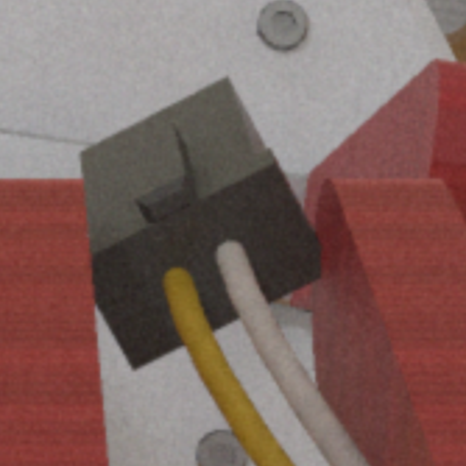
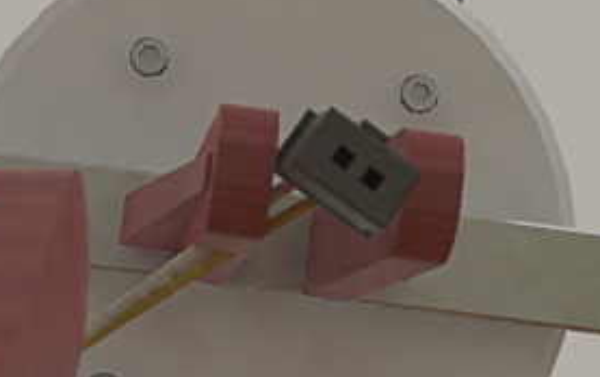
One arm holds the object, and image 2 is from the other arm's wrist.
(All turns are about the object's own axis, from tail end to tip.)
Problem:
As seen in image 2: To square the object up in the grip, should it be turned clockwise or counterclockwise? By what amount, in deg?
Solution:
28° counterclockwise
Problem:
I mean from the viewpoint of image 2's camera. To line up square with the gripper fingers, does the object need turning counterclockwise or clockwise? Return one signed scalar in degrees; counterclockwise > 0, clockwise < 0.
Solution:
28
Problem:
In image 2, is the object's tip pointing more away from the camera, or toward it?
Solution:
Toward
